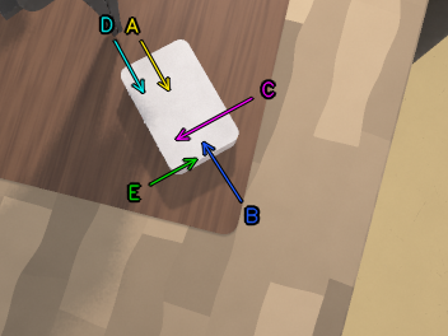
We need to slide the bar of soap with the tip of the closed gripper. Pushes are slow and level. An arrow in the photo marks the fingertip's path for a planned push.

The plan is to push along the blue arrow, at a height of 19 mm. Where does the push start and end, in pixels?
From (241, 201) to (203, 143)

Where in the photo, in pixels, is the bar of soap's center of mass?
(179, 107)

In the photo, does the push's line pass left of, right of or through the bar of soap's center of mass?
Through it

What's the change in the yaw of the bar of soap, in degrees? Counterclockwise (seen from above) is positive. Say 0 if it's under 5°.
0
